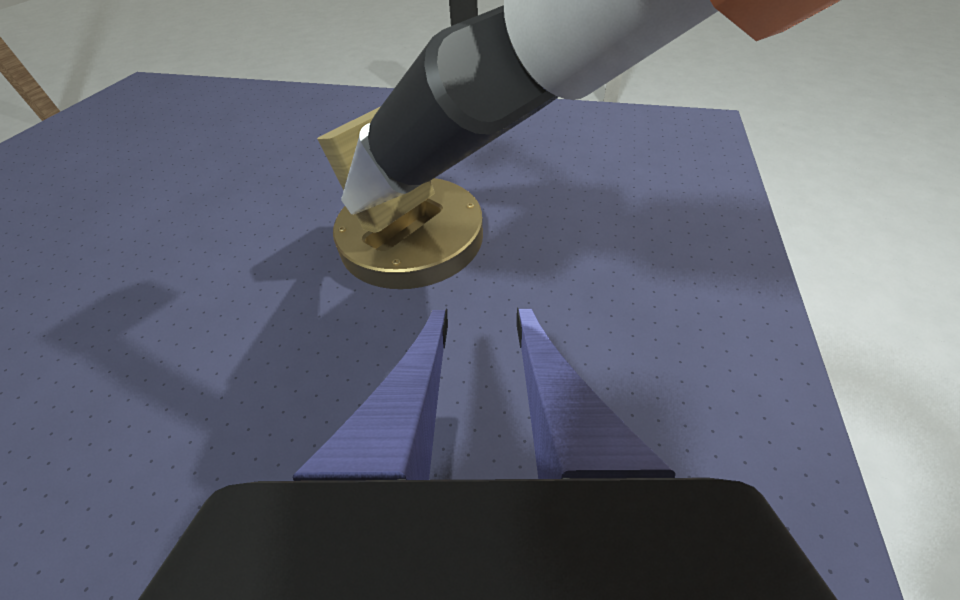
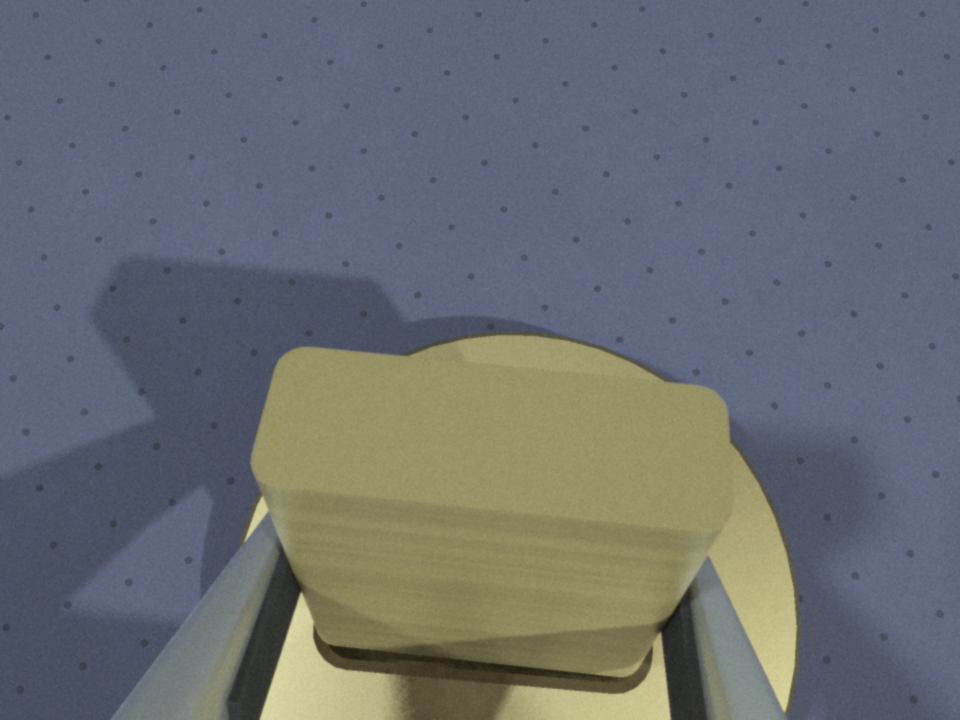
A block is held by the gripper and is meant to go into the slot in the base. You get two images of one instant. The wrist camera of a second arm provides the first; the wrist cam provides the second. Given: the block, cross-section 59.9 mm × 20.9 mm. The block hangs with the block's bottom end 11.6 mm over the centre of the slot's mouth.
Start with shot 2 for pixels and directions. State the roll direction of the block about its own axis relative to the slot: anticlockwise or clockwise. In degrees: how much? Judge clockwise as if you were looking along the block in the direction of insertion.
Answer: clockwise, 1 deg
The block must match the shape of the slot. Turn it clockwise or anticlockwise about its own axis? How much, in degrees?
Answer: anticlockwise, 1 deg
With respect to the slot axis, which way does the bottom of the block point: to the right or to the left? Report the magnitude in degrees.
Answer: left, 2 deg
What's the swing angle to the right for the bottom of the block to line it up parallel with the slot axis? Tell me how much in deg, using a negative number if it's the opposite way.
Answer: 2
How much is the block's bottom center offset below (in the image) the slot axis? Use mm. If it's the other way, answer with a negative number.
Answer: 0
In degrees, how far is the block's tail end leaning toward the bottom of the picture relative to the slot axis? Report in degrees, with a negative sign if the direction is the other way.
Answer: -18
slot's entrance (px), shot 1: (403, 222)
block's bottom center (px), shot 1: (400, 210)
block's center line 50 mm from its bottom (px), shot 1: (371, 144)
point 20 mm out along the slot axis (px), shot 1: (398, 200)
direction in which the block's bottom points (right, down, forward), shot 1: [0.28, 0.76, 0.58]
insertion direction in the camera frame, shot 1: [0.04, 0.65, 0.75]
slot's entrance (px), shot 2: (484, 607)
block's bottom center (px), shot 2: (481, 605)
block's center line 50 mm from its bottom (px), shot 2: (490, 488)
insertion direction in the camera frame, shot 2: [0.00, 0.27, 0.96]
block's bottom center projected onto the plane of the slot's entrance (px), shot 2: (481, 605)
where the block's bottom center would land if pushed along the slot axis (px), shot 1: (402, 222)
